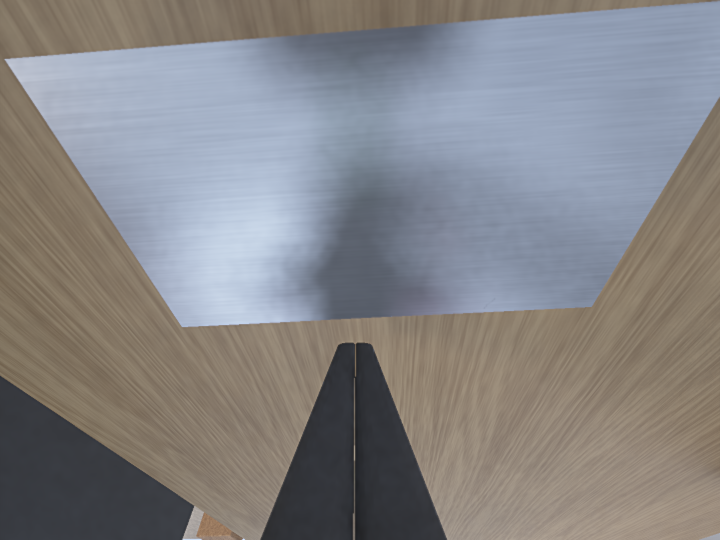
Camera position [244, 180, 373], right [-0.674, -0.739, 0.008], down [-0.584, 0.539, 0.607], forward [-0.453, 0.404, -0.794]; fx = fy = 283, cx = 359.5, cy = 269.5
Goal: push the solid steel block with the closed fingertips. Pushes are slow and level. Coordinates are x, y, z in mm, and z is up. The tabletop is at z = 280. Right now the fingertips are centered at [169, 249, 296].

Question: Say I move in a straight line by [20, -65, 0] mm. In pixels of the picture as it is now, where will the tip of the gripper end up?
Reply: [465, 229]

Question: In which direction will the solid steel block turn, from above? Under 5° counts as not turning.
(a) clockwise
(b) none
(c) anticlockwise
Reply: c
